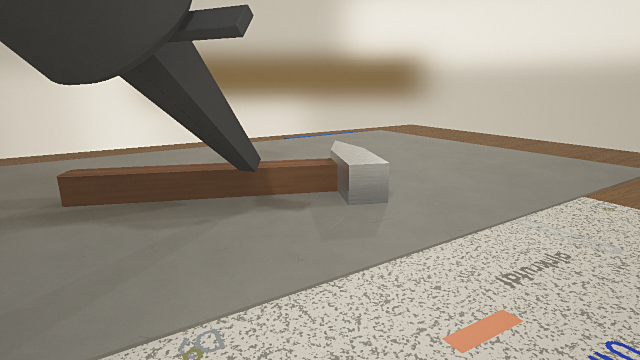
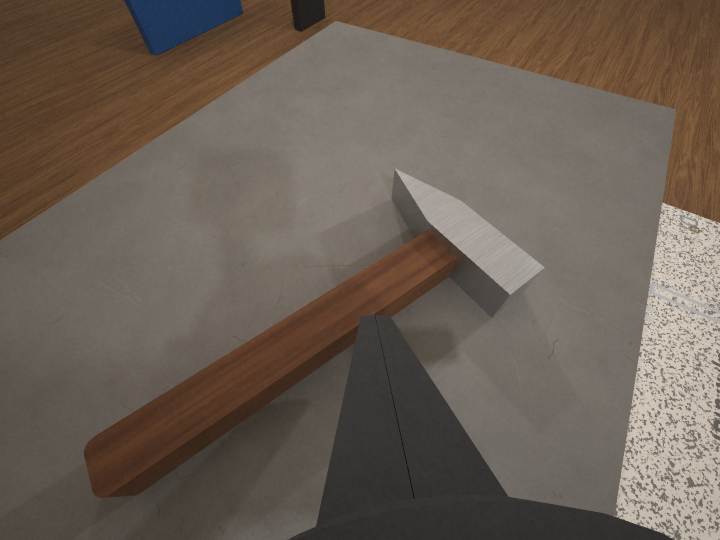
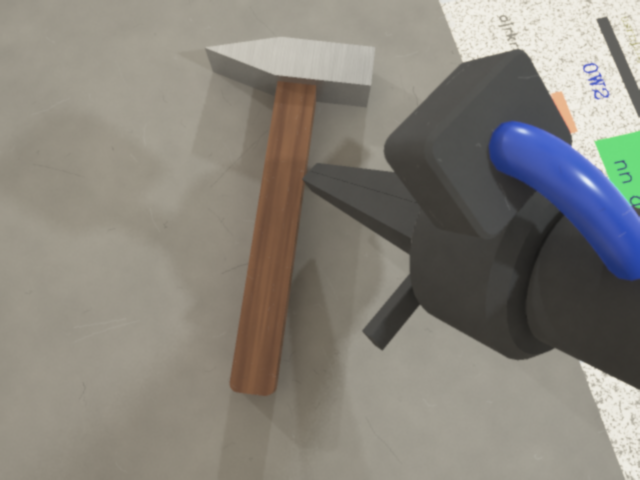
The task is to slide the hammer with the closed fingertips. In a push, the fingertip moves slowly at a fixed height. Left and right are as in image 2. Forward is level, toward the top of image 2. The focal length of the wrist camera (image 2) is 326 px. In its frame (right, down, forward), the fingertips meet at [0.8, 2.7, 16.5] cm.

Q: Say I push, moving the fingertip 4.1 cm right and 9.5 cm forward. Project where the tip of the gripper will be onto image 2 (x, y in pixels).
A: [433, 190]

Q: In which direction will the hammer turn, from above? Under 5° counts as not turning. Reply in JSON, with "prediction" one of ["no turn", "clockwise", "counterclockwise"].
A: {"prediction": "clockwise"}

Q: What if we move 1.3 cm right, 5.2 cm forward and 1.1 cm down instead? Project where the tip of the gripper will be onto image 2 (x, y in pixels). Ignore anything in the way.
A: [392, 252]

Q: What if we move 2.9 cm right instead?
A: [432, 323]

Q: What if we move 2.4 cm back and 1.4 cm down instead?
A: [375, 380]
